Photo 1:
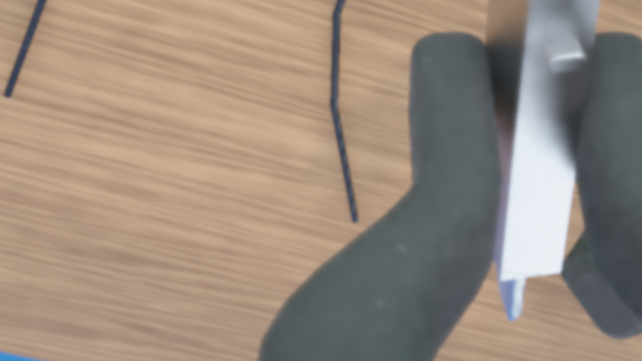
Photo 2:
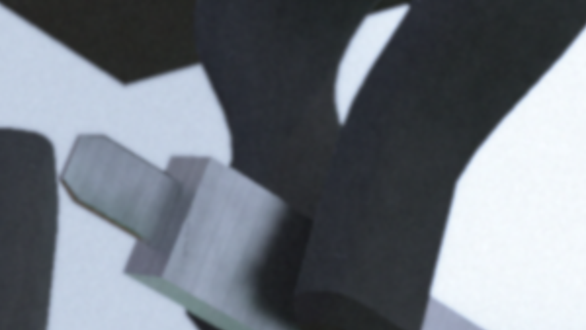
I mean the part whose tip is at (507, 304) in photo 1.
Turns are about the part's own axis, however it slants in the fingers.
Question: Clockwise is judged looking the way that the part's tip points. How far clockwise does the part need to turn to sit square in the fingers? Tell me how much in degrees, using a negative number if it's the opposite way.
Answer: 10
